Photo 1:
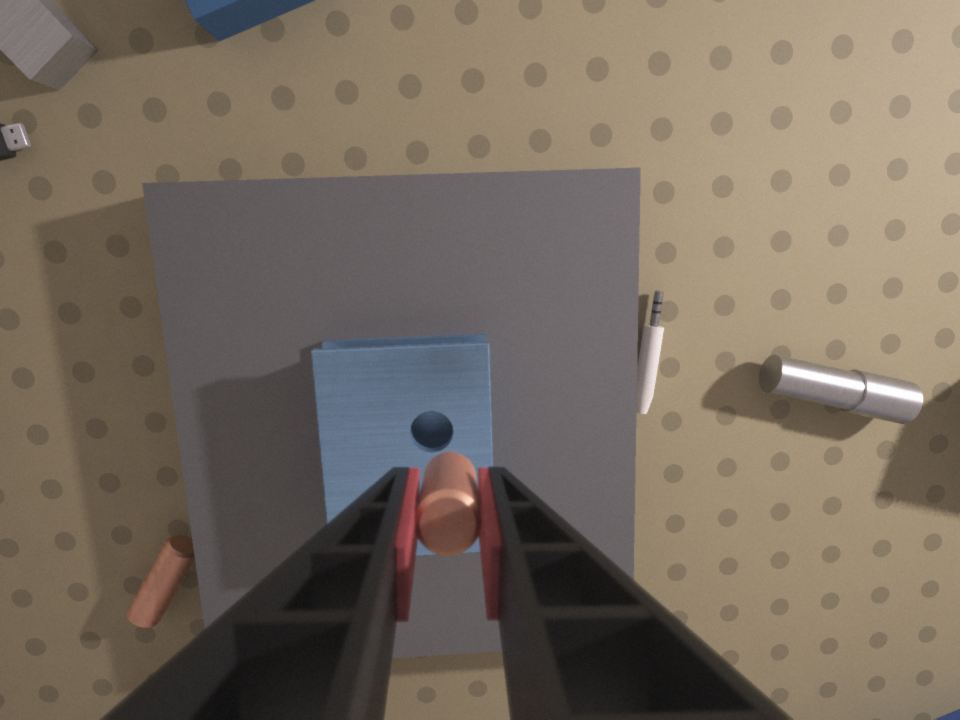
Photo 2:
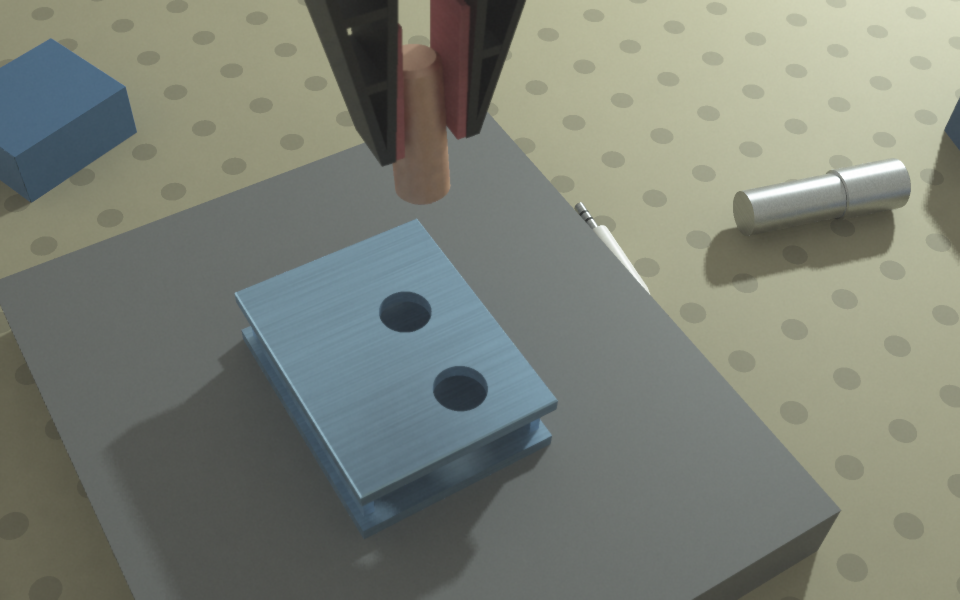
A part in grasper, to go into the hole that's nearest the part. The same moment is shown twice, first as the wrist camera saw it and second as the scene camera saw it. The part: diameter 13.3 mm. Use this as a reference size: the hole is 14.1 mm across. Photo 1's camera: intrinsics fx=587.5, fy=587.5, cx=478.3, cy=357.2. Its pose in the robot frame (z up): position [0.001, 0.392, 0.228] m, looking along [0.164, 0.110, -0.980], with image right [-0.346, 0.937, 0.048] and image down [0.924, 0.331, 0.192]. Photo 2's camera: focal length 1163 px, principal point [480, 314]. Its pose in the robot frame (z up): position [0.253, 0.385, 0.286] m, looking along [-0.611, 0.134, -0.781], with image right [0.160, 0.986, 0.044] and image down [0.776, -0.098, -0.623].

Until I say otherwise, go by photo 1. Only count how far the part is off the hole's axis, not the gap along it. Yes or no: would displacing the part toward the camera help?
No
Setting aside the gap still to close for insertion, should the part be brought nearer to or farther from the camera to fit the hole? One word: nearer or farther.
farther
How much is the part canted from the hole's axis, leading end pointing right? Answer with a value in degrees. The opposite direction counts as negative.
1
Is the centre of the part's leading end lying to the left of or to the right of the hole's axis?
Right
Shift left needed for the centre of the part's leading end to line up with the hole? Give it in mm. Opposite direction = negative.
5.9
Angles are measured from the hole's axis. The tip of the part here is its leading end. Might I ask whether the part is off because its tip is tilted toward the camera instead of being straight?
No
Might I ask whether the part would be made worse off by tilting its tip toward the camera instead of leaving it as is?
No
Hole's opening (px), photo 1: [431, 431]
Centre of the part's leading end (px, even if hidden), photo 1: [450, 476]
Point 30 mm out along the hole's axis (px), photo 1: [428, 466]
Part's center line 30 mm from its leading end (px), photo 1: [448, 513]
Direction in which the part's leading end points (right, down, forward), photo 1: [-0.04, -0.05, 1.00]
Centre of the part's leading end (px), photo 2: [423, 190]
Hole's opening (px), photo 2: [405, 311]
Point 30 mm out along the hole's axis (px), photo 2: [404, 235]
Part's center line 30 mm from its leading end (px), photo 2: [413, 85]
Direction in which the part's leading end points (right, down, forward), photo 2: [0.03, 0.71, 0.70]
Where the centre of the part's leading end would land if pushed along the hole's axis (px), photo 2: [422, 299]
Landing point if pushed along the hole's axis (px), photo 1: [450, 426]
